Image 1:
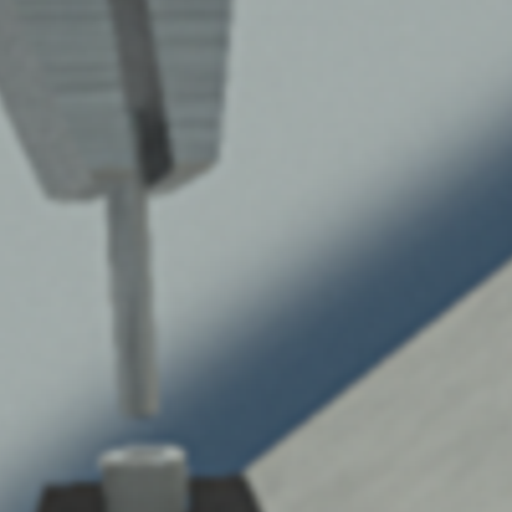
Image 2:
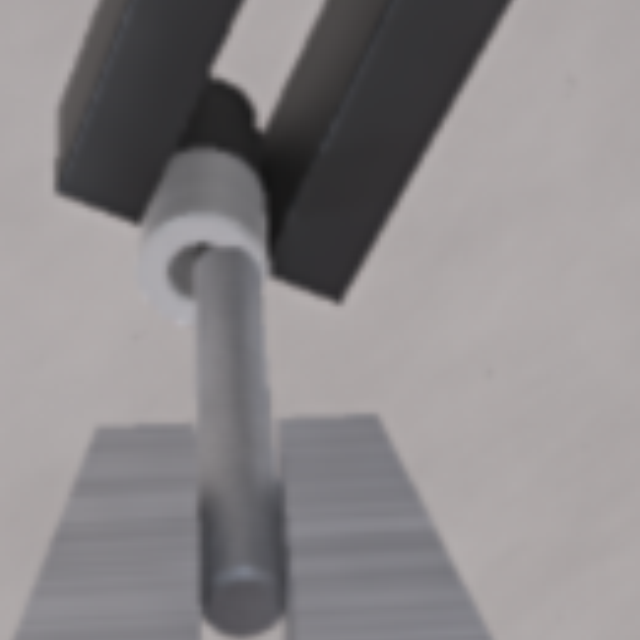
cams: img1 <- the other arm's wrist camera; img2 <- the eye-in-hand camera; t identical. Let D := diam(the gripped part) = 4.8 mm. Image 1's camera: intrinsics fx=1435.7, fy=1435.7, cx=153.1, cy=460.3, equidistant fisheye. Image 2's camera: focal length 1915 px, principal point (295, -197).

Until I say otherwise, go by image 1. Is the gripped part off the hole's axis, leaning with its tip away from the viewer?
yes
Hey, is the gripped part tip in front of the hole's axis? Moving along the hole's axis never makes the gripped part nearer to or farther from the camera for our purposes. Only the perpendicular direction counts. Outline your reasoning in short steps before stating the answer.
Image 1: tip at (139, 414), hole at (142, 453)
Image 2: tip at (226, 271), hole at (201, 274)
Let g be the gap along the axis, d the offset away from image 1's camera, and s the offset to the right in image 1
s ≈ -0.1 mm
In image 1 it looks 4.5 mm out along the axis: 0.99 g + 0.16 d = 4.5
In image 2 it looks -0.2 mm out along the axis: 0.55 g + 0.76 d - 0.35 s = -0.2
Solving: g = 5.2 mm, d = -4.1 mm
Answer: yes
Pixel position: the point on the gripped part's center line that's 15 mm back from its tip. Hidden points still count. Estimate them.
(131, 284)
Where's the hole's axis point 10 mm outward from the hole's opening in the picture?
(137, 369)
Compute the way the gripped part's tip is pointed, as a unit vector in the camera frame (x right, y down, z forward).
[0.06, 0.98, 0.20]
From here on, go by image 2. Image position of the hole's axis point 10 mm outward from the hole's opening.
(201, 353)
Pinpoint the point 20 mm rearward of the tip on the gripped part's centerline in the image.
(235, 441)
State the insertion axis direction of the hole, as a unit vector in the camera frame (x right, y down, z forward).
[-0.05, -0.33, 0.94]
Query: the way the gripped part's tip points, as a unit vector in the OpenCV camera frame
[-0.06, -0.30, 0.95]
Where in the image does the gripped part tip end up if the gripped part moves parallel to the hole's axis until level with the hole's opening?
(225, 231)
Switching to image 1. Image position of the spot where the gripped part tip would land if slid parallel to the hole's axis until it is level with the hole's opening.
(141, 459)
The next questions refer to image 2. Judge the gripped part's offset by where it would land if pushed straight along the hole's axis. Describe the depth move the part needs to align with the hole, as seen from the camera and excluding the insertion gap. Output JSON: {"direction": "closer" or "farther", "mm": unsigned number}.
{"direction": "farther", "mm": 3.6}
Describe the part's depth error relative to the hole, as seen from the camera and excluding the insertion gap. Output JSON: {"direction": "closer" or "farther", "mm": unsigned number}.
{"direction": "closer", "mm": 3.6}
